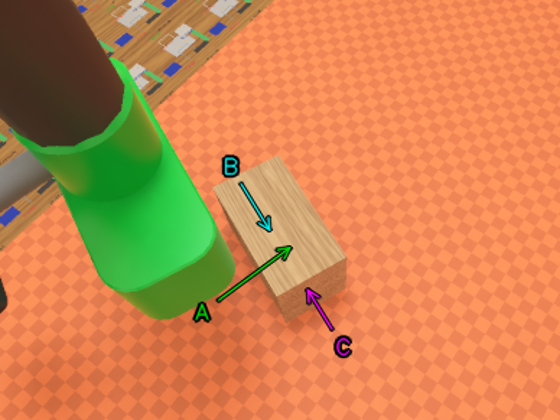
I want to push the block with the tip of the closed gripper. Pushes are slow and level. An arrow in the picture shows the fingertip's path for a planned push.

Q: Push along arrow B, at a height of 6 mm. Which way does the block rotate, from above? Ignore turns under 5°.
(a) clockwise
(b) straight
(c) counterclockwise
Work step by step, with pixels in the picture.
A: The push goes from [240, 183] to [269, 229].
In the picture, it goes mostly down.
The center of mass is at [282, 240]. Projected to the push's height, it's at [286, 254].
The push's line passes through the center of mass.
Pushing down, through the center of mass, slides it with almost no turn.
Answer: b
